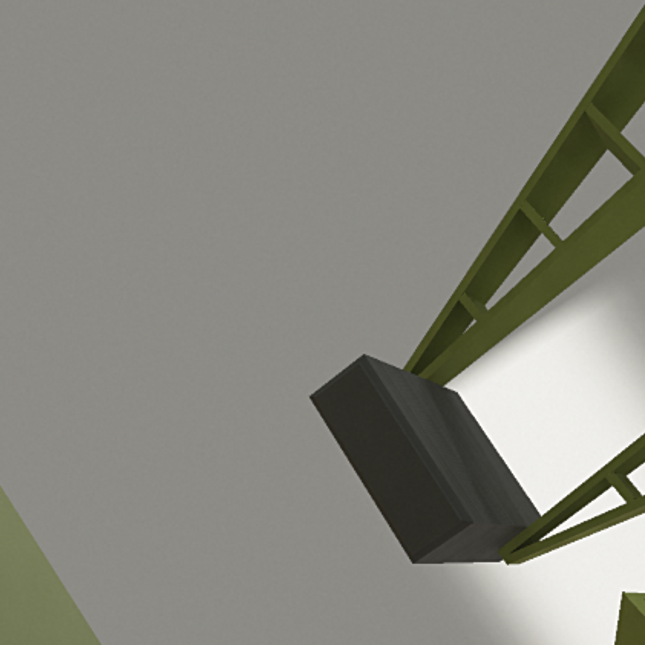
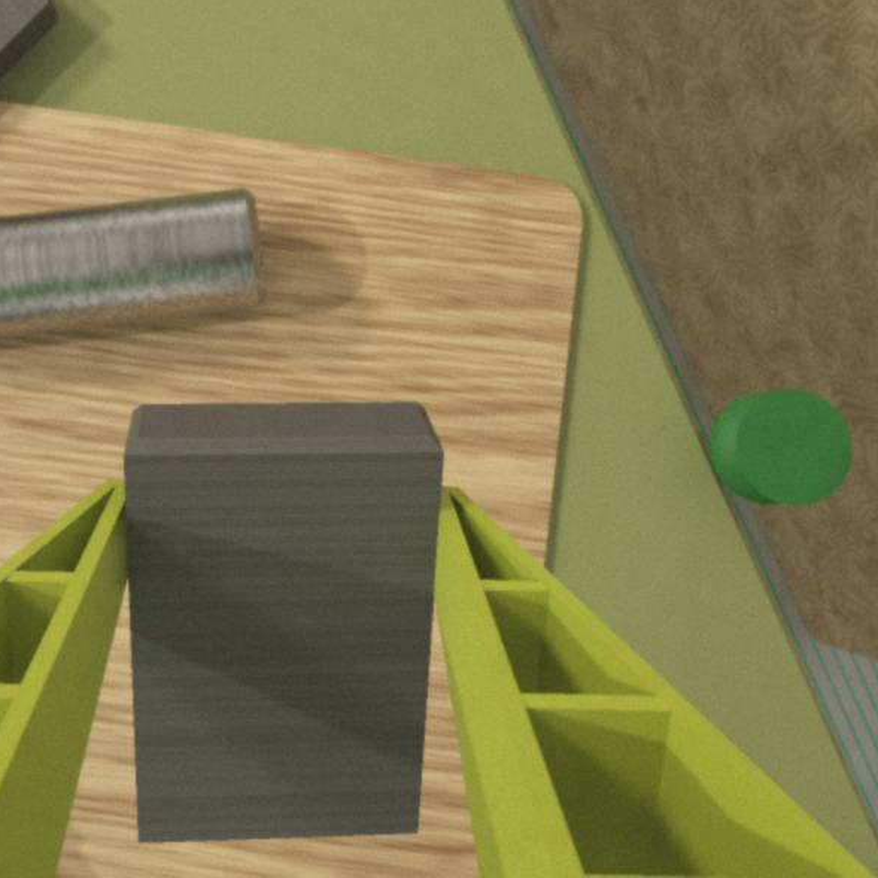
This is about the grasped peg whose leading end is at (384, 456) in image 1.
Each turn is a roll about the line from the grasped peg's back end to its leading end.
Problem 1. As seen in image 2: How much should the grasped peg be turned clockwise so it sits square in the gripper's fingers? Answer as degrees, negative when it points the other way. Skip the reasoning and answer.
4
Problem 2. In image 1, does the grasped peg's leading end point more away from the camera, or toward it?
Toward
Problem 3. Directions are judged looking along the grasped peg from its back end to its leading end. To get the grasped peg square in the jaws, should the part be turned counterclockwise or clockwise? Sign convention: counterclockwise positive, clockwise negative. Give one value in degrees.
-4
